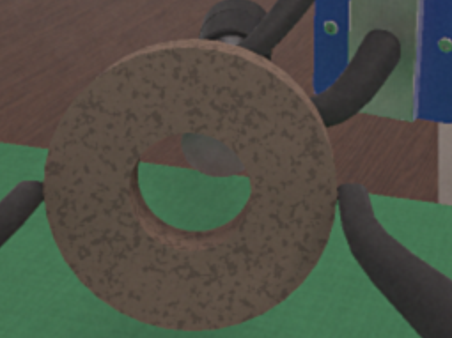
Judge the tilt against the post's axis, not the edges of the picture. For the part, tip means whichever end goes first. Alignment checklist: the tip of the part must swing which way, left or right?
left
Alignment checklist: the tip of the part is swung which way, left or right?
right
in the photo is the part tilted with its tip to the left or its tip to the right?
right
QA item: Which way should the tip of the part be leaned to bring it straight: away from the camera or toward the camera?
The tip should be leaned 11° toward the camera.
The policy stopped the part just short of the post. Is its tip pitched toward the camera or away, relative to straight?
Its tip is pitched away from the camera.
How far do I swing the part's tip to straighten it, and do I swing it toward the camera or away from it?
11°, toward the camera
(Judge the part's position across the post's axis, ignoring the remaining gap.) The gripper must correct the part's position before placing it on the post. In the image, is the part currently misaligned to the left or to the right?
To the left
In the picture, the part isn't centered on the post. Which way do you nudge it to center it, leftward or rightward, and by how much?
Rightward, 3 mm
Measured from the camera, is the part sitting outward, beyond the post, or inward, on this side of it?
Outward
